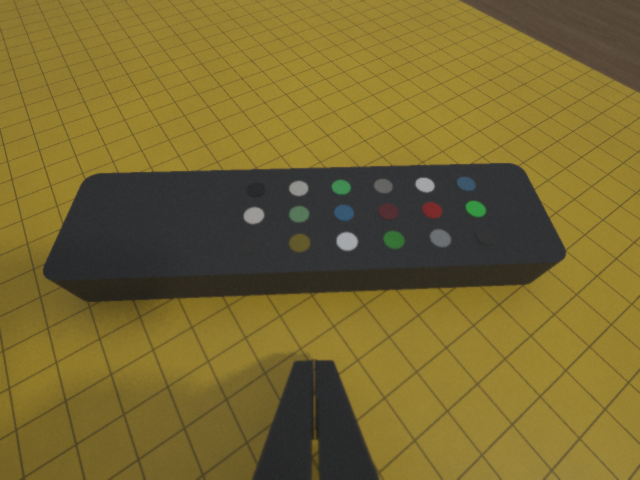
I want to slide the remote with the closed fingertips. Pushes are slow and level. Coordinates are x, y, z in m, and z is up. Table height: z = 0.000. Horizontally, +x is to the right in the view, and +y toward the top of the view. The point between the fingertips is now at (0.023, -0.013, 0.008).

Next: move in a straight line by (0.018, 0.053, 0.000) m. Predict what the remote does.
It slides, and turns counterclockwise by about 20° (seen from above).
